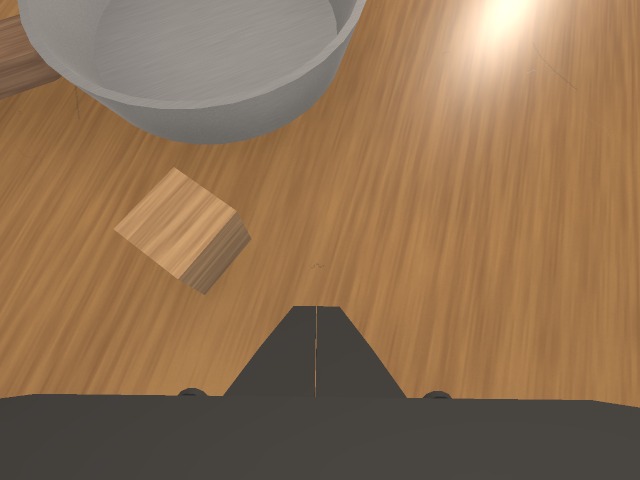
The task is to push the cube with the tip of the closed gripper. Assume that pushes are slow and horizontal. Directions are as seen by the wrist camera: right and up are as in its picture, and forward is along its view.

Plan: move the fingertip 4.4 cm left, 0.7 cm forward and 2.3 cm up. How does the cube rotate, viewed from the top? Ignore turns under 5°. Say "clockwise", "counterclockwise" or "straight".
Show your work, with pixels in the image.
The push goes from (316, 324) to (185, 249).
In the image, it goes mostly left.
The center of mass is at (190, 234). Projected to the push's height, it's at (182, 226).
The push's line passes below the center of mass.
Pushing left, below the center of mass, turns it clockwise.
Answer: clockwise
